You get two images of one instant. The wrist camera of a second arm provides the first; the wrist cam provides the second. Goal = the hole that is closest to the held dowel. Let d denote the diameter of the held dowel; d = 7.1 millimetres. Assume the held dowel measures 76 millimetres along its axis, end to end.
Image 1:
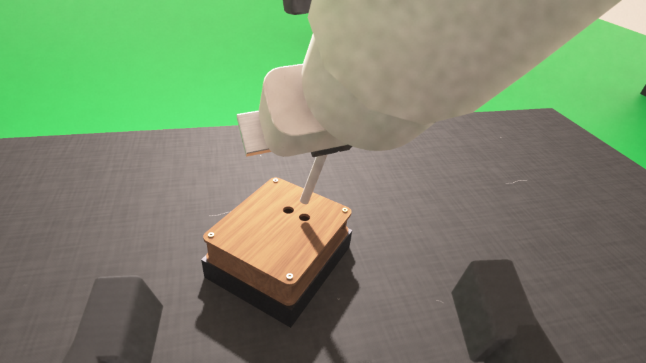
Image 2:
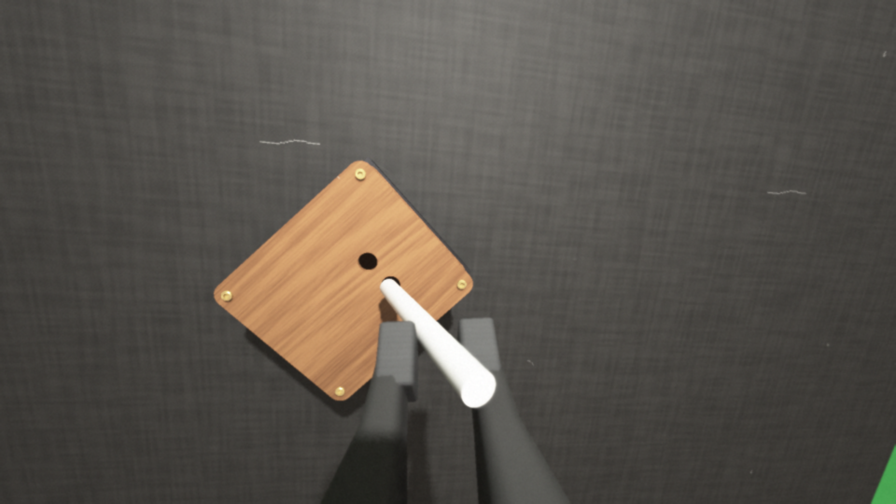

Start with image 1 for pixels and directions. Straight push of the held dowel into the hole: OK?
Not yet. Swing the held dowel's tail end 15° left and 8° to the near side, pivoting on its tip. Shift the held dowel 1.0 mm right and 2.9 mm to the near side. Then guide it straight in.
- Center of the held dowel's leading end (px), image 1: [304, 201]
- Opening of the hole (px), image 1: [304, 217]
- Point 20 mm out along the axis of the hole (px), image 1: [305, 197]
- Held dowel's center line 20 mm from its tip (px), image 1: [312, 179]
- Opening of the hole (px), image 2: [390, 285]
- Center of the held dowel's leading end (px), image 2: [388, 287]
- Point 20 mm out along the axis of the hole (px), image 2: [387, 300]
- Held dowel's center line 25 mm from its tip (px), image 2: [404, 306]
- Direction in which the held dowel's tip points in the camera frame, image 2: [-0.40, -0.14, 0.90]
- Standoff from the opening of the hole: 13.2 mm
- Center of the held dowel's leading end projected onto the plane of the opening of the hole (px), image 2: [390, 278]
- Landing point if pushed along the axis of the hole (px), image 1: [303, 214]
